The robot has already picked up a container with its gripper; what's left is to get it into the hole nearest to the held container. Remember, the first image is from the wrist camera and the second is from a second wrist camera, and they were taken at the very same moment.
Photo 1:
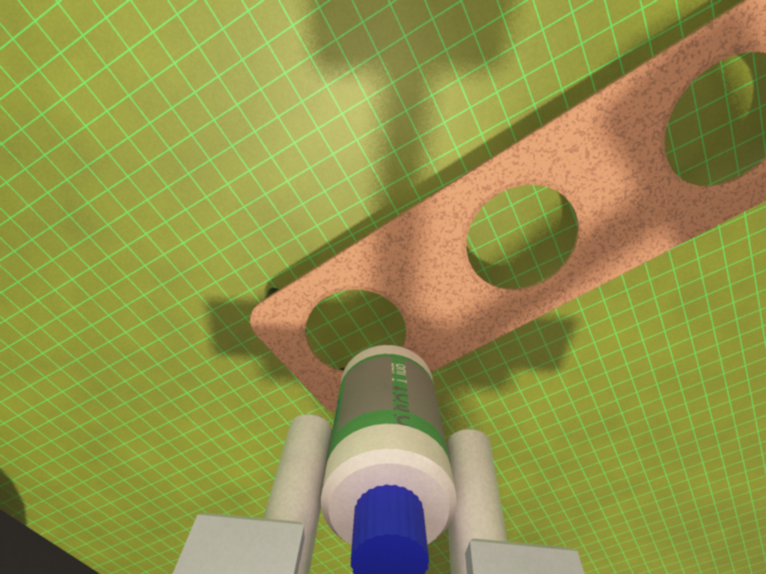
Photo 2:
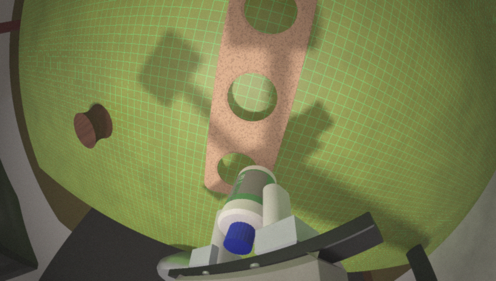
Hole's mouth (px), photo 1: (355, 335)
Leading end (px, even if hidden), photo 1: (386, 383)
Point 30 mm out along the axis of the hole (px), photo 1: (352, 396)
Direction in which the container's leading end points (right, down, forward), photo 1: [0.00, -0.33, 0.94]
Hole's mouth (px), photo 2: (237, 171)
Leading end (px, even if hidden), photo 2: (257, 181)
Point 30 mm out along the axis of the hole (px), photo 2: (231, 196)
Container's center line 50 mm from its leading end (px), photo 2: (243, 228)
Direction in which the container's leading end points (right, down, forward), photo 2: [0.20, -0.36, 0.91]
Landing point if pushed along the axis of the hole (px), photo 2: (257, 174)
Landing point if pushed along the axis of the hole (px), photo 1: (386, 367)
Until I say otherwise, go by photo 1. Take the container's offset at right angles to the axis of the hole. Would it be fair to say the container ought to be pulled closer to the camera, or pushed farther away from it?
pulled
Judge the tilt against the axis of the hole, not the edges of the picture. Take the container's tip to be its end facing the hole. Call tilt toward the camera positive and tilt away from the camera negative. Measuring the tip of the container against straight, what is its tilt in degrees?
-8°
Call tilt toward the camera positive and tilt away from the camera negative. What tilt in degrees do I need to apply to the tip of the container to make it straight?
+8°
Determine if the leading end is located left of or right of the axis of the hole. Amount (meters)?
Right, 0.0104 m
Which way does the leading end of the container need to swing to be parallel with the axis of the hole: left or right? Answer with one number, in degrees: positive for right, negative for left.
-1
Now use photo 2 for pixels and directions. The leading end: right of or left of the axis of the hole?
Right
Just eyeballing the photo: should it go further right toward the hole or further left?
It should go further left.
